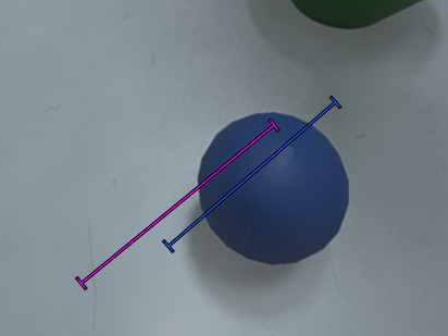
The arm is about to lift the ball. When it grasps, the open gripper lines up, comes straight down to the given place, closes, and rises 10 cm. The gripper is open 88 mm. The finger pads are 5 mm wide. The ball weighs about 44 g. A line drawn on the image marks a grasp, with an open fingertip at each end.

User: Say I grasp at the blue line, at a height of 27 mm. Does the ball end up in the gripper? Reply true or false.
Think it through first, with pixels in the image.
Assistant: Open fingertips: [168, 246] and [335, 102]
Way in: clear.
The fingers overlap it by 24 mm from their tips.
Width at the pads: 50 mm
Once gripped, the pads press on it about 20° from head-on.
Weight: about 44 g
Center of mass: [270, 185], 7 mm horizontally from the middle of where it's gripped
The pads can hold that.
Answer: true
